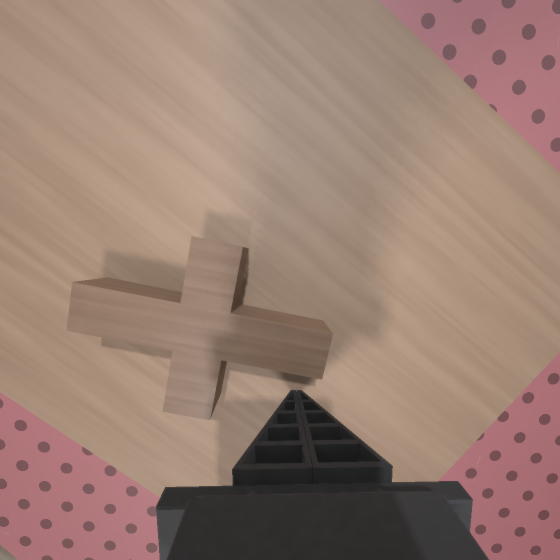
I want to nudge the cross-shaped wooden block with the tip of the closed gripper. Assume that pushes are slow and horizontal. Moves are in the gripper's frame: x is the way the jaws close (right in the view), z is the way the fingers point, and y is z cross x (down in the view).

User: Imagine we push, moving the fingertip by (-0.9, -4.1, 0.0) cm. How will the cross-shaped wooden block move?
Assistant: It slides, and turns counterclockwise by about 25° (seen from above).

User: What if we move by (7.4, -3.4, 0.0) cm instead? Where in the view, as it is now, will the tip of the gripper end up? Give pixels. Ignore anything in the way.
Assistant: (434, 335)
